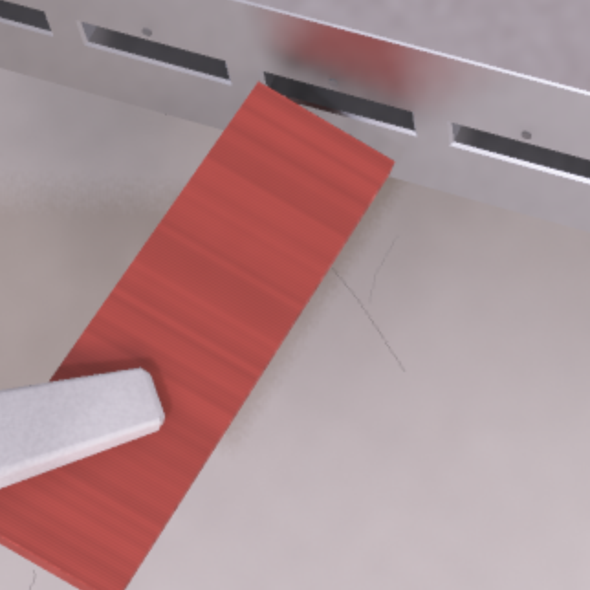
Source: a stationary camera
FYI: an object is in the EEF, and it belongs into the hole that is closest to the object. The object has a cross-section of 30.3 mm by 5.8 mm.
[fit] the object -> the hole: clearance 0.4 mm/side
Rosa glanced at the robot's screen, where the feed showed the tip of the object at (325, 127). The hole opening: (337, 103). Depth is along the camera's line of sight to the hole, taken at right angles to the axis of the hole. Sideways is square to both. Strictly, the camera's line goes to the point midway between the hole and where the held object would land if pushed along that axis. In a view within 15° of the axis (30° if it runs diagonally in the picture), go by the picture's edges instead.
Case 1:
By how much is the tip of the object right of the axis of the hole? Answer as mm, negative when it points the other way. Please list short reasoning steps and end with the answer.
Tip at (325, 127), hole at (337, 103)
Gap along the axis ≈ 6.0 mm
Pushed straight in, it lands at (337, 103)
Its miss has a component of 0.2 px left
Scale that way ≈ 5.19 px/mm
Offset = 0.2 / 5.19 = 0.0 mm
Answer: 0.0
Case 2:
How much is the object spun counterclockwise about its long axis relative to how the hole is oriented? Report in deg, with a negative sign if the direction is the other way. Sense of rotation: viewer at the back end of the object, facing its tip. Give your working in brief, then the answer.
Across its tip, its midline runs from (257, 87) to (393, 167)
Matched to the hole, that would run from (257, 99) to (393, 155)
So it's rolled about 18° clockwise
Answer: -18
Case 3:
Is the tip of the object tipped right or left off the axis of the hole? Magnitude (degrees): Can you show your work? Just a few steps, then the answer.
Tip at (325, 127)
50 mm back along its center line: (186, 334)
If it were straight, that would be at (216, 341)
The difference has a component of 29.9 px left
At about 5.6 px/mm, that's 29.9 / 5.6 = 5.3 mm
Its back end leans asin(5.3 / 50) = 6° that way, so its tip points right
Answer: Right, 6°
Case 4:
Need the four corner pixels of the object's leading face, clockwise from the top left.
(258, 80), (395, 161), (390, 173), (255, 94)
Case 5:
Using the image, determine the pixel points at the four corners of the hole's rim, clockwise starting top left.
(261, 72), (410, 113), (413, 133), (266, 93)
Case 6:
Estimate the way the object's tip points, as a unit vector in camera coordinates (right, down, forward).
[0.43, -0.76, 0.48]
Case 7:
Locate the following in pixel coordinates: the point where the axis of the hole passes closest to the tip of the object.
(325, 126)
